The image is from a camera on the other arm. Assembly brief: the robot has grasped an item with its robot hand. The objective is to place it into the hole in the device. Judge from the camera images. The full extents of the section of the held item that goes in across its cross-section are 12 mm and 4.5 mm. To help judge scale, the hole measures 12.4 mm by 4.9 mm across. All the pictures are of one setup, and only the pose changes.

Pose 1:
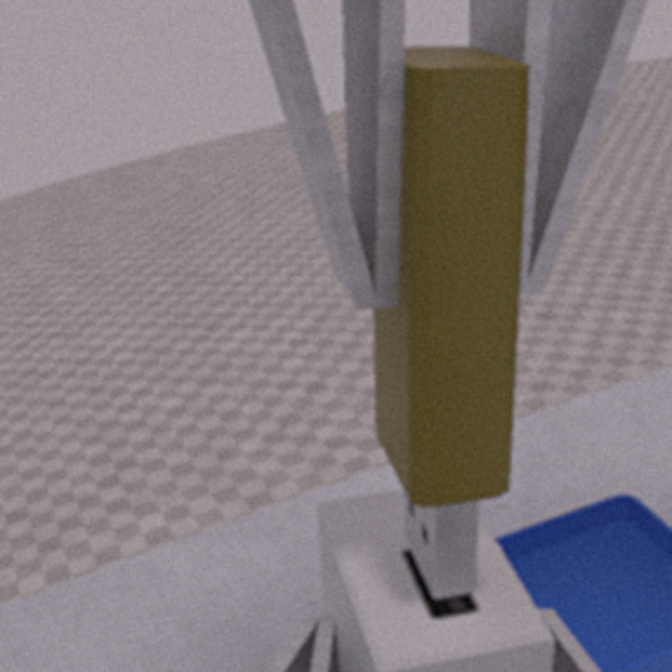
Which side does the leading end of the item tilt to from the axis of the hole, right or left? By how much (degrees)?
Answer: 0 deg

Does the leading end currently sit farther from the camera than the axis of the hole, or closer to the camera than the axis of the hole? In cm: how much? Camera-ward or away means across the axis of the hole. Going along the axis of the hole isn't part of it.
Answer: 0.00 cm

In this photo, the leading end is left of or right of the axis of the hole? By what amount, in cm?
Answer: 0.00 cm

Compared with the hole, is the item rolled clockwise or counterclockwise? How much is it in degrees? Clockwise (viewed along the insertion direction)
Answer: 0 deg

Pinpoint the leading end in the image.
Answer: (438, 563)

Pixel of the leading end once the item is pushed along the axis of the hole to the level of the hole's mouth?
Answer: (438, 579)

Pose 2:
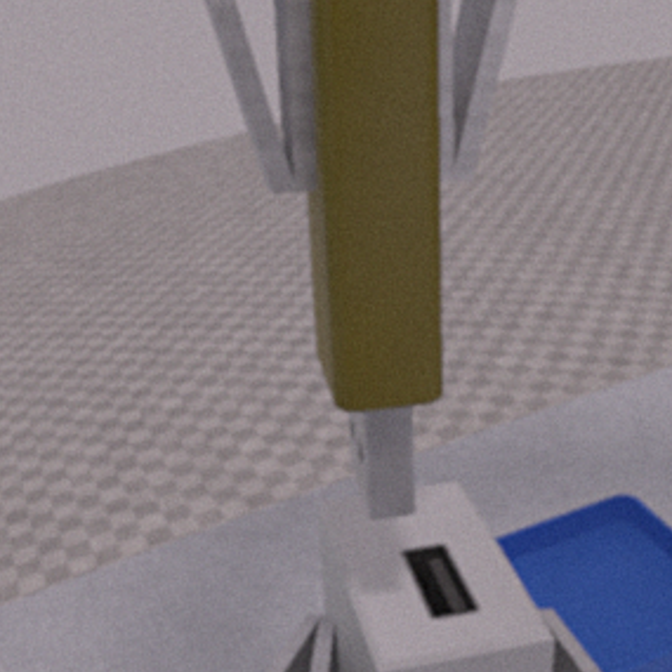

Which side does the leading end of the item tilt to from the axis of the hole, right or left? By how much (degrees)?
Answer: 1 deg right

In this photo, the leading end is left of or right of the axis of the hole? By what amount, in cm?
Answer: 0.58 cm left

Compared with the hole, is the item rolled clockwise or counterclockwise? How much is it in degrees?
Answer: 3 deg clockwise

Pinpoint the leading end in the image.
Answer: (382, 489)

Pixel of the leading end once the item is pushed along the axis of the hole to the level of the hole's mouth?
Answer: (384, 579)

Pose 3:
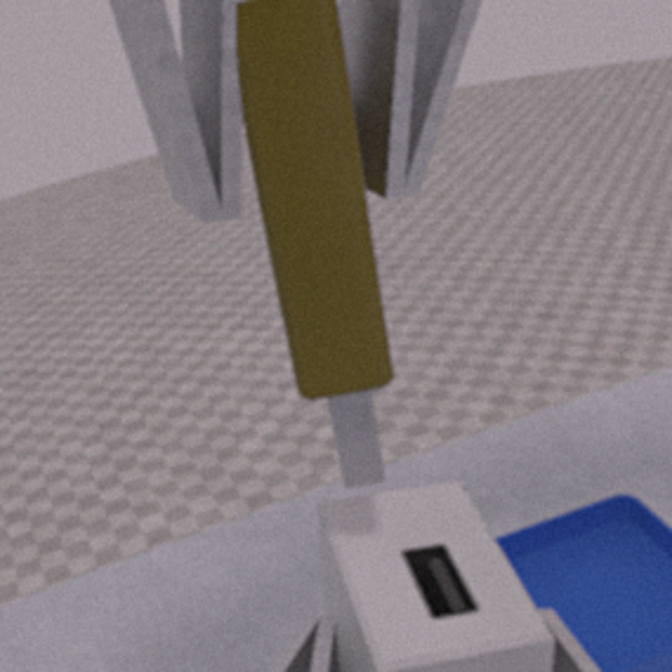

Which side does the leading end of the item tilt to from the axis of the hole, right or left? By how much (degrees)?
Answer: 7 deg right

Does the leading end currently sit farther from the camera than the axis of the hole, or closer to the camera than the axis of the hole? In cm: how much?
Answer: 1.20 cm farther

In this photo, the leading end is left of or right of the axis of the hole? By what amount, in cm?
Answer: 0.81 cm left

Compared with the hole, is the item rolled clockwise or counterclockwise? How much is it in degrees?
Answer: 9 deg clockwise

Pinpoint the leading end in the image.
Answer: (362, 458)

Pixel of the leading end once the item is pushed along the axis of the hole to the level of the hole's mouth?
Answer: (364, 518)
